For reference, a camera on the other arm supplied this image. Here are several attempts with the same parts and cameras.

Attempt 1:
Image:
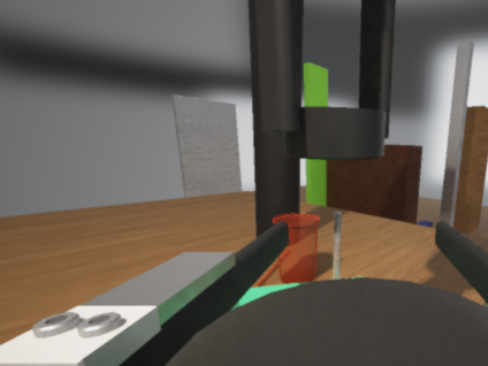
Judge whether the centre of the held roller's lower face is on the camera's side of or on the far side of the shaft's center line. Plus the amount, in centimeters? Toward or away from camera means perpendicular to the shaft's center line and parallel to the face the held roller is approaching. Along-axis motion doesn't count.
Far side, 0.14 cm
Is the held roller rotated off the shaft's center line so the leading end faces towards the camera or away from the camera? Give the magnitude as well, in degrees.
Away, 3 degrees
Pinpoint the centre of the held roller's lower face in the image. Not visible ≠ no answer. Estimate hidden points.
[334, 155]

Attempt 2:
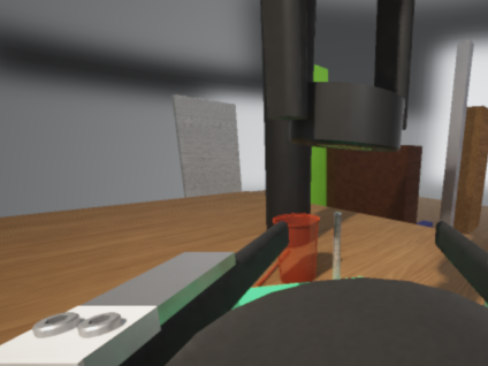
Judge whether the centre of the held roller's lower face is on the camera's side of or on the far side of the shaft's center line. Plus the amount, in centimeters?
Camera's side, 0.98 cm
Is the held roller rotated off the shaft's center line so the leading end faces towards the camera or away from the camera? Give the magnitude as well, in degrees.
Towards, 3 degrees
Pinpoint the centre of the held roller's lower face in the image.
[345, 147]

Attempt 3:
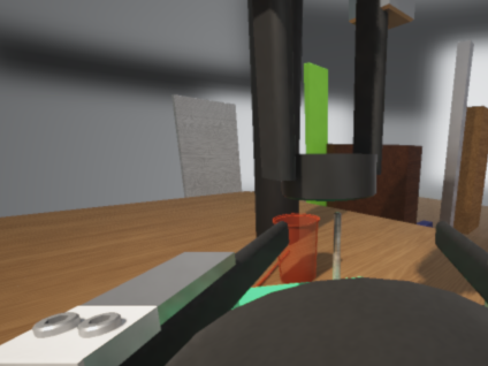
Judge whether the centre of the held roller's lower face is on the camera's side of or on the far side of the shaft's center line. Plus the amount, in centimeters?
Far side, 0.40 cm
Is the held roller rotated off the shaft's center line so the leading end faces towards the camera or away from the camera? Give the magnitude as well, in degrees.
Towards, 2 degrees
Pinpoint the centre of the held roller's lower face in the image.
[329, 194]

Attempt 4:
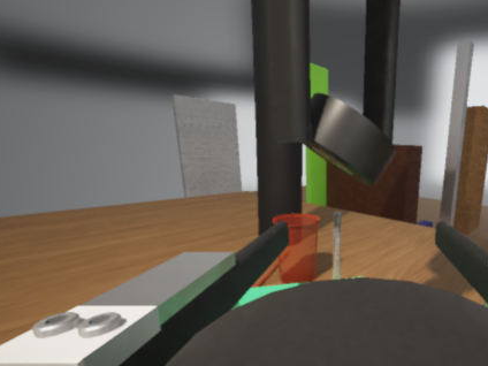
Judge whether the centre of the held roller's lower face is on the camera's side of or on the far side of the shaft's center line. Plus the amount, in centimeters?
Far side, 0.20 cm
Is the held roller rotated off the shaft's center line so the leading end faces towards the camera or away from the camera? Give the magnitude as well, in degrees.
Towards, 9 degrees
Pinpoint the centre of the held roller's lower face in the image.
[332, 161]

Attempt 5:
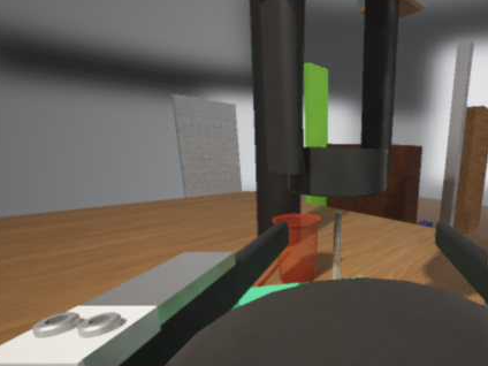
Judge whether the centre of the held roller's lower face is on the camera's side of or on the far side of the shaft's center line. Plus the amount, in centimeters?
0.00 cm
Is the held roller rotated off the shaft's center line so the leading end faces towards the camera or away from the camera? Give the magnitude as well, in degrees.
0 degrees
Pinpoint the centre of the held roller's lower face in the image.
[337, 189]

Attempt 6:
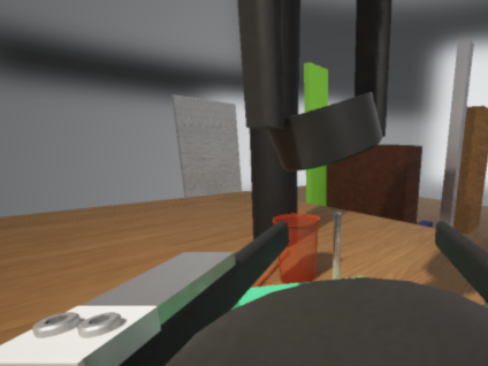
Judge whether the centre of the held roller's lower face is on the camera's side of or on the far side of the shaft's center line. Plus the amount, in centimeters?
Camera's side, 0.39 cm
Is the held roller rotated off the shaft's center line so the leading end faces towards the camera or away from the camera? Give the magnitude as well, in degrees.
Away, 9 degrees
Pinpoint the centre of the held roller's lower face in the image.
[333, 153]

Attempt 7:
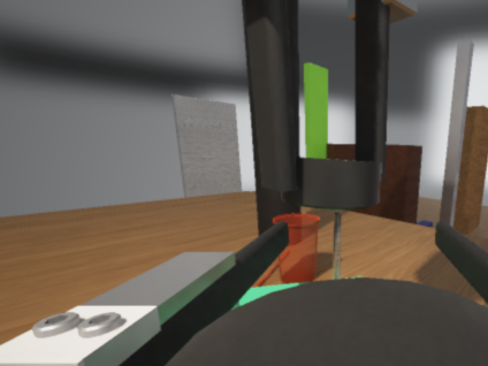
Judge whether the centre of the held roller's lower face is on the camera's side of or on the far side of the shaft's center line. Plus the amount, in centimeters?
Camera's side, 0.13 cm
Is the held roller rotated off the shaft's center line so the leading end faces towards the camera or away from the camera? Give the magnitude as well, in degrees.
Towards, 2 degrees
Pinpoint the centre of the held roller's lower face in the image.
[330, 200]

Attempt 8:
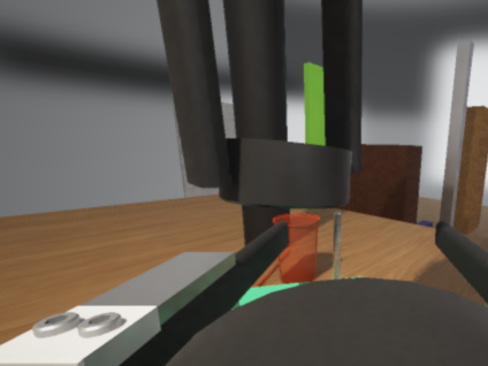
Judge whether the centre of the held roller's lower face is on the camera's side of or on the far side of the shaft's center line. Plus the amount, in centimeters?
Camera's side, 2.28 cm
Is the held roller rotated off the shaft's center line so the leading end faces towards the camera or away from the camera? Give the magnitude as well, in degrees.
Towards, 4 degrees
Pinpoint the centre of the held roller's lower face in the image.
[287, 200]
